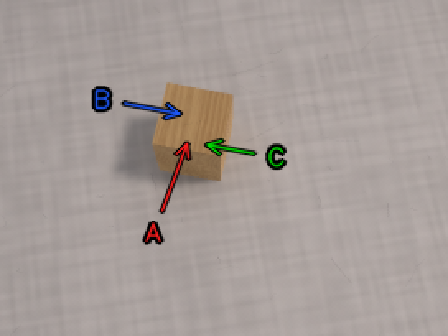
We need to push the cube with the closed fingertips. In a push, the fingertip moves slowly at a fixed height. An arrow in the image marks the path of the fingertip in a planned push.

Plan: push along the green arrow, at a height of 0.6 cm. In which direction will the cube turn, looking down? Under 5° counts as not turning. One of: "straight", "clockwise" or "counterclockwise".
straight

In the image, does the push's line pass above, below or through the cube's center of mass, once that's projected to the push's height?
Through it

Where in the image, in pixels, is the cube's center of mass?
[194, 133]

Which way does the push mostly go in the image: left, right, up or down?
left

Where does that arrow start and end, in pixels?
From [253, 153] to [207, 144]
